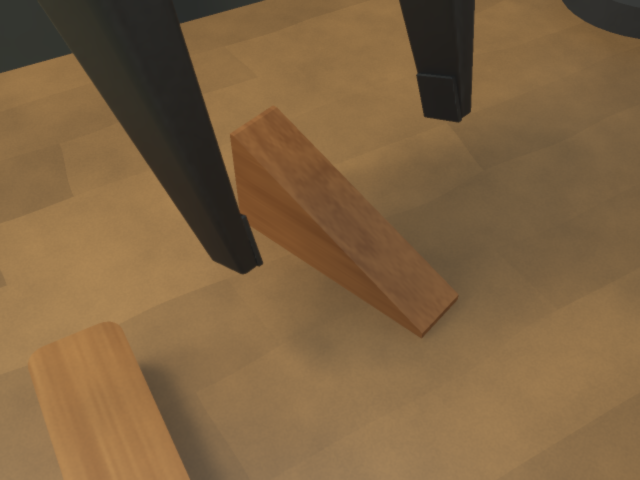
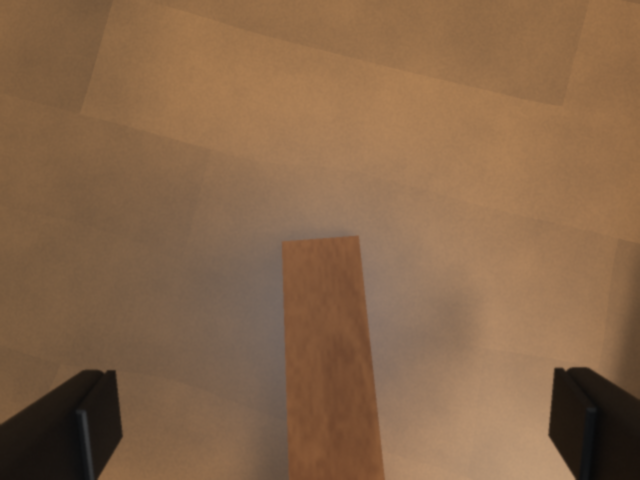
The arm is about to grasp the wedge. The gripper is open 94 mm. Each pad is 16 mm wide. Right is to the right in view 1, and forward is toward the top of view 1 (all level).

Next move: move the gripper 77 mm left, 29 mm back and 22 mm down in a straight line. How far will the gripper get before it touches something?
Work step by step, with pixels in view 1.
Path of the gripper's tip: (353, 182) to (121, 293)
Height above the table: 42 mm to 20 mm
After 42 mm, a finger hits the wedge at (333, 166).
Answer: About 42 mm
